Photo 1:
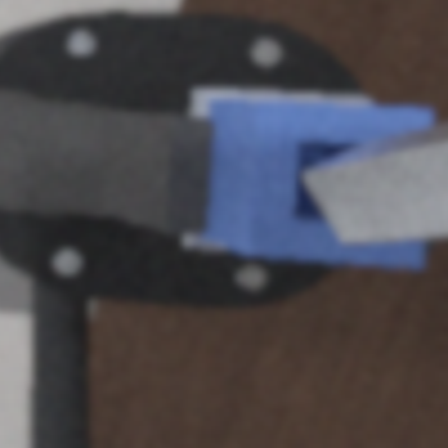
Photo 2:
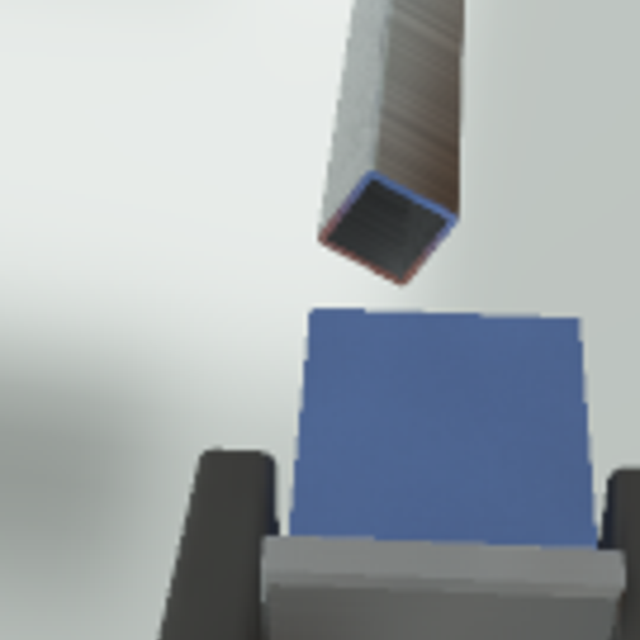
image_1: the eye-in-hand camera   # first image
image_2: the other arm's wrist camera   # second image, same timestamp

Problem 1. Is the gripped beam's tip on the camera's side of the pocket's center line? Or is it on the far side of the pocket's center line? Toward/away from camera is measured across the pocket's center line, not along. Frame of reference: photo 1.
camera's side
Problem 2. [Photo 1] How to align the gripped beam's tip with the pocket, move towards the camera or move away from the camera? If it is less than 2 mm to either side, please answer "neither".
away
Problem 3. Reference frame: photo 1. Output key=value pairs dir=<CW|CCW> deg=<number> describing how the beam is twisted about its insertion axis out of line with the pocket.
dir=CCW deg=30
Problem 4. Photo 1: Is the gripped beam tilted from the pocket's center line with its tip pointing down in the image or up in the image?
down
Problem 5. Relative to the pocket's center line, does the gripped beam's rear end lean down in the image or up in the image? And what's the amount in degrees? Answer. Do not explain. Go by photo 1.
up, 9°
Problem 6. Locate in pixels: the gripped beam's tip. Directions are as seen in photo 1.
(360, 192)
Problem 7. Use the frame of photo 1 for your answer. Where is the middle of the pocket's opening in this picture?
(340, 183)
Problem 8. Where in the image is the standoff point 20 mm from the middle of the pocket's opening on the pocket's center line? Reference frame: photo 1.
(411, 195)
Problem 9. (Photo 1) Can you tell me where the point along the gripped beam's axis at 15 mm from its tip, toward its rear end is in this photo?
(424, 182)
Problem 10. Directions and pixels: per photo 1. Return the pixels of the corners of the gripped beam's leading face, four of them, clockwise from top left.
(300, 173), (376, 137), (421, 210), (344, 246)
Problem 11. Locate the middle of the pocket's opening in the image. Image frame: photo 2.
(439, 399)
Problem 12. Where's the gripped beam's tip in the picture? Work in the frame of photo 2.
(387, 229)
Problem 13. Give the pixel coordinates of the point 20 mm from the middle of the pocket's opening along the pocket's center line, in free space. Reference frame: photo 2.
(441, 222)
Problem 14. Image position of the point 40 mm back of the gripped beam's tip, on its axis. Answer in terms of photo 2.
(407, 12)
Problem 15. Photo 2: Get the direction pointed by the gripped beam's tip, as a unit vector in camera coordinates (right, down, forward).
[-0.05, 0.44, -0.89]
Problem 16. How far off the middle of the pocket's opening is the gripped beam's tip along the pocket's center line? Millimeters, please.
19 mm
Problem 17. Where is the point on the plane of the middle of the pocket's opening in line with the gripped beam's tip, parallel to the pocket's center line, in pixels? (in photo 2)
(379, 395)
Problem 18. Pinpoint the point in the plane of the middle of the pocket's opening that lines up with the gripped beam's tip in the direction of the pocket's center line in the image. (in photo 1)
(299, 181)
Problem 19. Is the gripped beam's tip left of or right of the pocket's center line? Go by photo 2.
left
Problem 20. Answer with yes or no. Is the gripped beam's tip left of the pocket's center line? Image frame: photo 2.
yes
